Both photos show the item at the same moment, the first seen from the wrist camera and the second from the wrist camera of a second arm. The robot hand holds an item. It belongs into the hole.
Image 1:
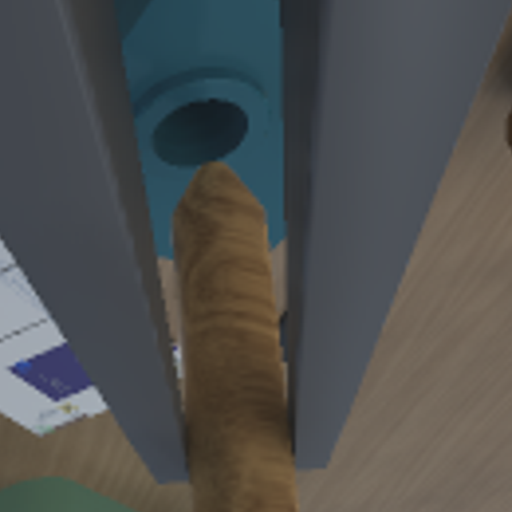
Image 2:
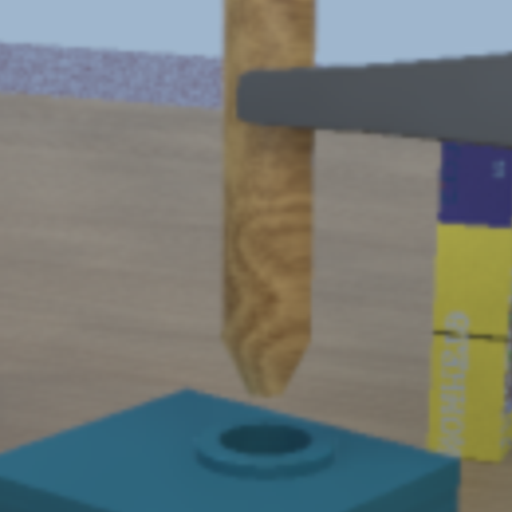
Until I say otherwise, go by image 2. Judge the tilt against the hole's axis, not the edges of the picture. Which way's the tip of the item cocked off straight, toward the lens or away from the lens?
Toward
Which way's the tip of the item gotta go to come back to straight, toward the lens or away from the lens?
Away
